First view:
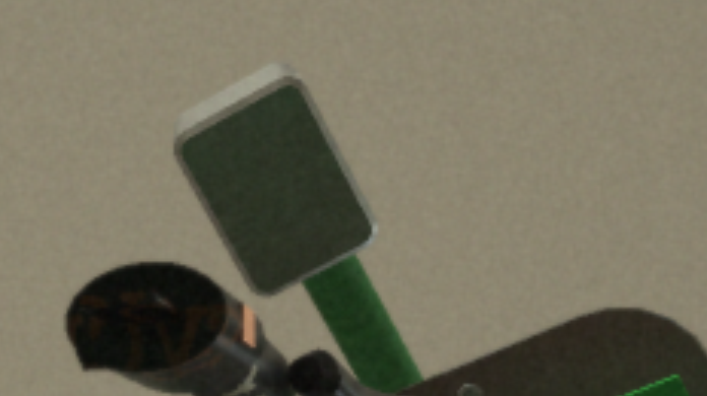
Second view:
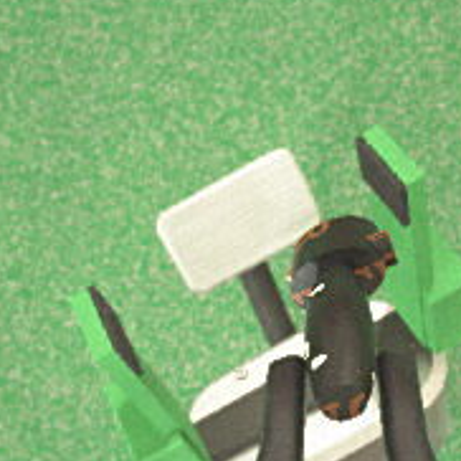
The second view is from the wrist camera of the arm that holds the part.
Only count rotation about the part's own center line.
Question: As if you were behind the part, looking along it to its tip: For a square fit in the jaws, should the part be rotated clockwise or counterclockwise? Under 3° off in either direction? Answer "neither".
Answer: Clockwise

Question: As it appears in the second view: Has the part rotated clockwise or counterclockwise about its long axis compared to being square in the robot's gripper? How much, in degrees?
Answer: 19.9° counterclockwise

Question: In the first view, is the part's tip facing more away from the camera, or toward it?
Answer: Toward
